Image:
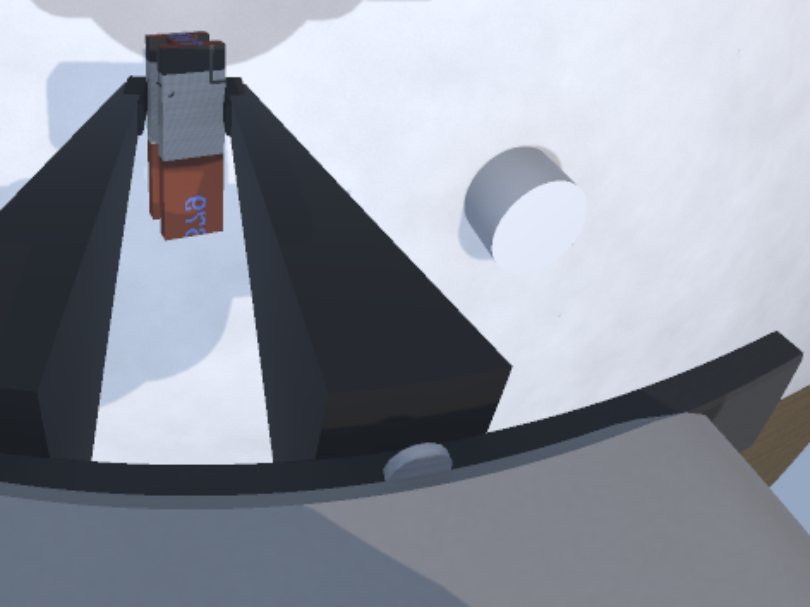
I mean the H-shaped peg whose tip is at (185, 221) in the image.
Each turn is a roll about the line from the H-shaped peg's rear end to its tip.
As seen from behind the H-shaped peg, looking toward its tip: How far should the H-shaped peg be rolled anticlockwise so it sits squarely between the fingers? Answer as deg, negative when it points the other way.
-17.8
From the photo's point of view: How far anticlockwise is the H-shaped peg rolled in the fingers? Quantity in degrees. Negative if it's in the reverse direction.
+17.8
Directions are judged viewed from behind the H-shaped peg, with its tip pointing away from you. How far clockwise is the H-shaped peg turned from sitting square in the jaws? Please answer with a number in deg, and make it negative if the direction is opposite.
-17.8
